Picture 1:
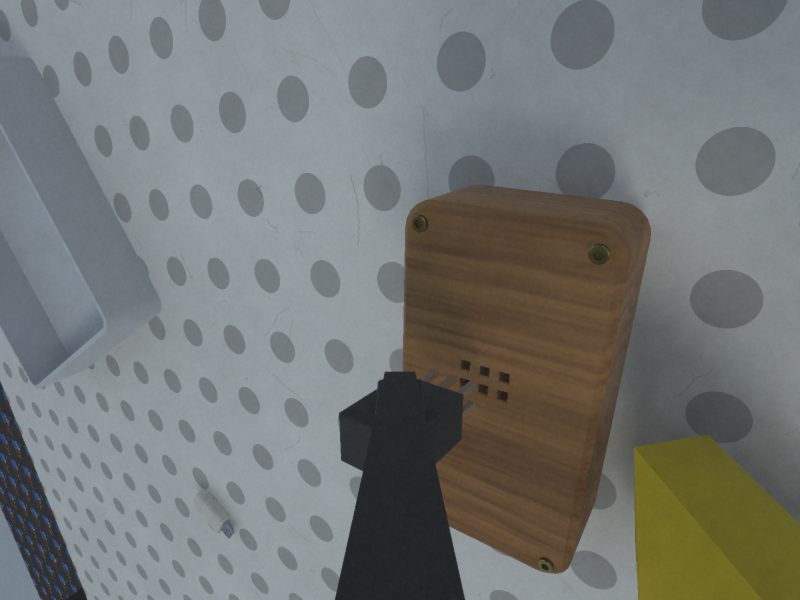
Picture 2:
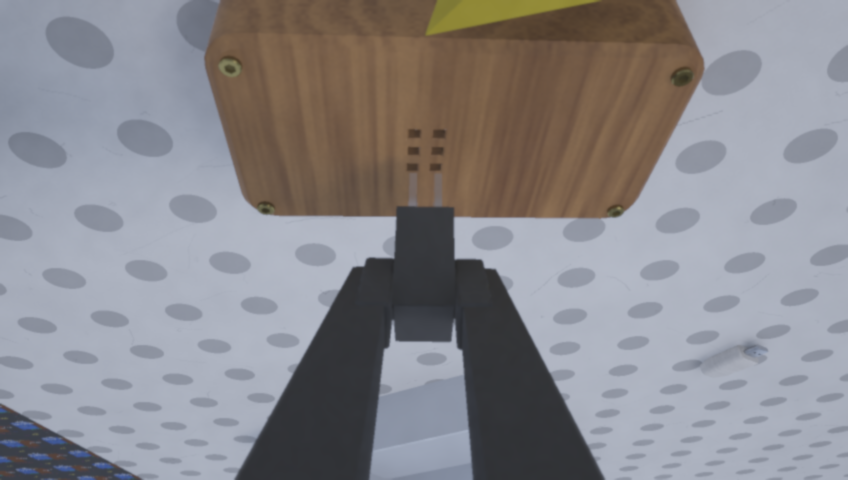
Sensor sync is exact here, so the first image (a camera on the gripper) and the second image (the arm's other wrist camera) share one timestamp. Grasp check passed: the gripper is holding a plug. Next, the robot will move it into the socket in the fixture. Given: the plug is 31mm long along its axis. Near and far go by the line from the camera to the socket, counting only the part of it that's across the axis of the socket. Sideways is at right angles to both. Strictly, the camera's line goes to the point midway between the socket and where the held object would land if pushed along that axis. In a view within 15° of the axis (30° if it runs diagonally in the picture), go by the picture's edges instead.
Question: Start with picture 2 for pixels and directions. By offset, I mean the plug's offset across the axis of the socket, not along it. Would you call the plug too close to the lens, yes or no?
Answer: No

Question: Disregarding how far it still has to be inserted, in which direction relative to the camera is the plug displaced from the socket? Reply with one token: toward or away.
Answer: away

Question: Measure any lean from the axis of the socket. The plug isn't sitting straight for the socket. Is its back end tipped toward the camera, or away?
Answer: Away

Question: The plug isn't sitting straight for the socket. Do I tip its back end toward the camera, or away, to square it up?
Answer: Toward

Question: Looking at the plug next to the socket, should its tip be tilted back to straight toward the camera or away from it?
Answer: Its tip should be tilted back away from the camera.

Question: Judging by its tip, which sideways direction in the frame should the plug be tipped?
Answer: Left

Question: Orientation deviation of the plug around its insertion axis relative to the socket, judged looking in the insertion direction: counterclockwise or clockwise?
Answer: counterclockwise
